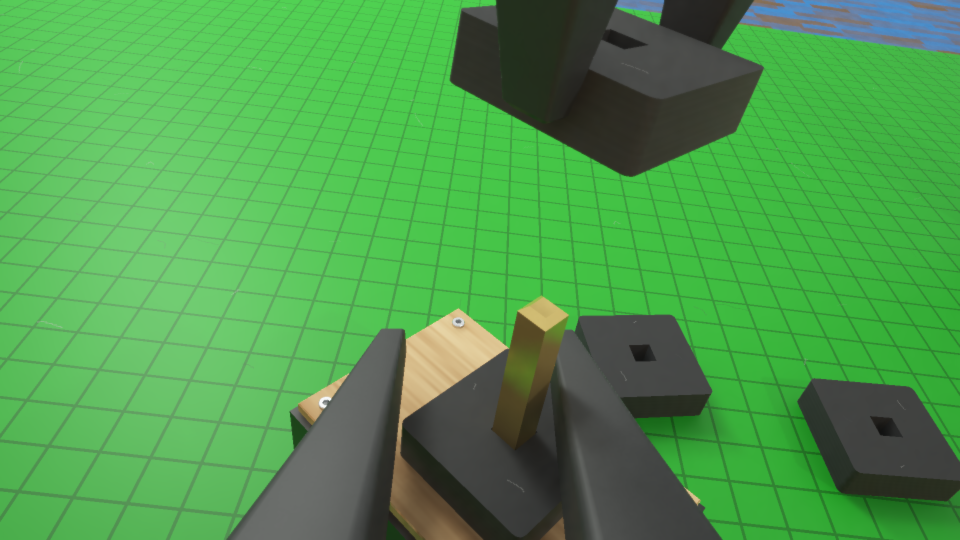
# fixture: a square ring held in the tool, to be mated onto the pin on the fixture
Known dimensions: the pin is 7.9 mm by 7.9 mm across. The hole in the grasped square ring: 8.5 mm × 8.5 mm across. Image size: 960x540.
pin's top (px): [544, 307]
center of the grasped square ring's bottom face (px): [596, 107]
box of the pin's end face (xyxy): [529, 297, 559, 318]
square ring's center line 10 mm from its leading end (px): [612, 55]
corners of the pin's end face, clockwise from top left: [529, 306], [543, 297], [559, 308], [545, 318]
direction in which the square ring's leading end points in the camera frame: [-0.19, 0.80, 0.57]

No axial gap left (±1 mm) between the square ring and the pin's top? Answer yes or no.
no
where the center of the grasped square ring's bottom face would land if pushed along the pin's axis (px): [556, 265]
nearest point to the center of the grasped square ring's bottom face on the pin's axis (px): [585, 141]
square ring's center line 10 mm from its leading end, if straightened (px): [609, 56]

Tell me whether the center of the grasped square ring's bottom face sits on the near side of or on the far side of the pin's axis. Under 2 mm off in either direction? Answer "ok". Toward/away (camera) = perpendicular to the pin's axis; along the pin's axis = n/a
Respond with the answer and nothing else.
far side

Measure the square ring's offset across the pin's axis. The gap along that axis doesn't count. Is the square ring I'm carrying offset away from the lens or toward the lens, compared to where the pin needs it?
It's offset away from the lens.

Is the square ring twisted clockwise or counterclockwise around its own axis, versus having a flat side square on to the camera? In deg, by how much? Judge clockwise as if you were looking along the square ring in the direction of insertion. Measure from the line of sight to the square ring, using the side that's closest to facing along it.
clockwise, 29°

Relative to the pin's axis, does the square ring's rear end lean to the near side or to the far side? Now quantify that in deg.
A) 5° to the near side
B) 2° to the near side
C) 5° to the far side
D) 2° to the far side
C

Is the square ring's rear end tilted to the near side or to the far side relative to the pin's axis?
far side

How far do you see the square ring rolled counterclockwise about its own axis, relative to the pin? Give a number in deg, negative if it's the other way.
1
